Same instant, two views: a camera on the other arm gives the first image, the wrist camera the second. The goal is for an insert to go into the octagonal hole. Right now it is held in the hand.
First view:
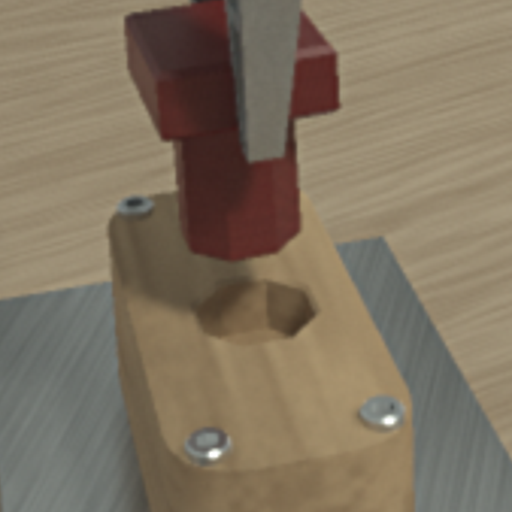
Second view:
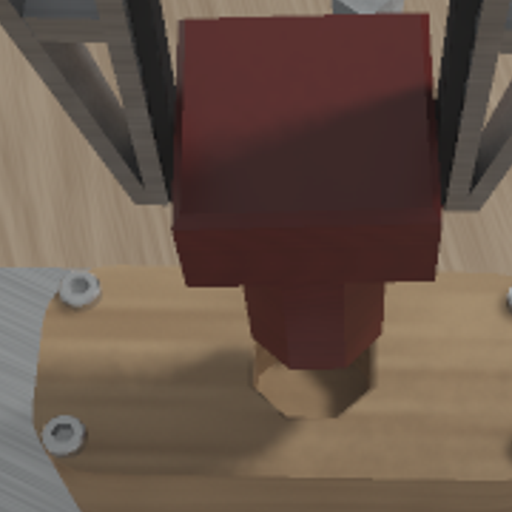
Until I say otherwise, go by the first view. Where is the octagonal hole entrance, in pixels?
(254, 307)

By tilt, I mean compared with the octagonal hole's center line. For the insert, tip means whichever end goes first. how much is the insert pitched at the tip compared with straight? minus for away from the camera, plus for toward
+2°

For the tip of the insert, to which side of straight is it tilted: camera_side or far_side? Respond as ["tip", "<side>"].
["tip", "camera_side"]

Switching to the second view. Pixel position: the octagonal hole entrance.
(312, 362)

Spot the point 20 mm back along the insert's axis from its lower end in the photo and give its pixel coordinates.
(310, 208)

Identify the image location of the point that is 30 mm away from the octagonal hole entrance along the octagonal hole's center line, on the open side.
(310, 218)

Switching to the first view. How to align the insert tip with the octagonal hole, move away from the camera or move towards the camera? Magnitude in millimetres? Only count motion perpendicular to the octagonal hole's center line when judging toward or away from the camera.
1.0 mm away

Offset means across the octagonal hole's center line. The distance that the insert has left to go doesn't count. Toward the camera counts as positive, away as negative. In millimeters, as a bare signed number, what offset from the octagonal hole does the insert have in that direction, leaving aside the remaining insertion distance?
1.0

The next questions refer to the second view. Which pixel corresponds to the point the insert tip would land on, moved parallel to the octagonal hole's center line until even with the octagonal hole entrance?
(317, 372)

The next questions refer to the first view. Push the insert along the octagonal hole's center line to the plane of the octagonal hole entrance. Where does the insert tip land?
(245, 312)

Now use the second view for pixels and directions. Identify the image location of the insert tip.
(316, 314)

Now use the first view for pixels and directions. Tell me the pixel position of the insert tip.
(240, 232)

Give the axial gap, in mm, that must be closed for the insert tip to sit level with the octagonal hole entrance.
14.0 mm
